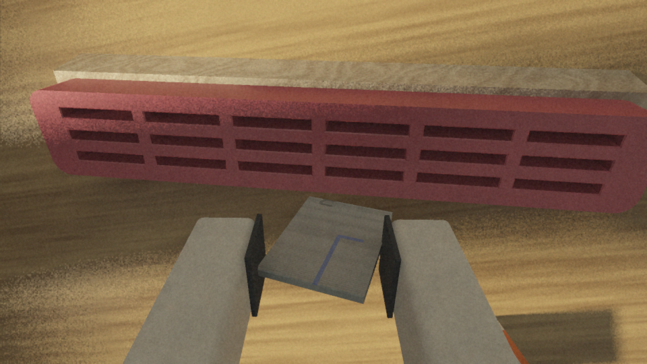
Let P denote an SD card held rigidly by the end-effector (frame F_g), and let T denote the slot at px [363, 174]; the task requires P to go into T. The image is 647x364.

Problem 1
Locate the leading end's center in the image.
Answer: [349, 206]
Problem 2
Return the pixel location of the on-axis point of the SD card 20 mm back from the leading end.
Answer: [326, 250]
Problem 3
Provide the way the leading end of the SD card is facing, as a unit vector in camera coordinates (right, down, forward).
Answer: [0.33, -0.47, 0.82]
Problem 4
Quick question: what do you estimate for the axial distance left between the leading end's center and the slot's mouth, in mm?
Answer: 20.4
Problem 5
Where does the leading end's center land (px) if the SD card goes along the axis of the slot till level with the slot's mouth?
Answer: [353, 173]
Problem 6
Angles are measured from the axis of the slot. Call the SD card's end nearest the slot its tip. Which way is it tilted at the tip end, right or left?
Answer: right
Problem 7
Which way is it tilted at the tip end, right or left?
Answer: right
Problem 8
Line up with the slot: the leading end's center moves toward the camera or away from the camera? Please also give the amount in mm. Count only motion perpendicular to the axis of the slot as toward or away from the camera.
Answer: 0.1 mm away
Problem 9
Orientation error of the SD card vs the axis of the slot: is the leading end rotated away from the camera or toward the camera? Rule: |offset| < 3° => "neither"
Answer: neither
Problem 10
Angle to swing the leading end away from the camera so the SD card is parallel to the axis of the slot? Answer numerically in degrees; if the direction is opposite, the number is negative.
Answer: 0.6
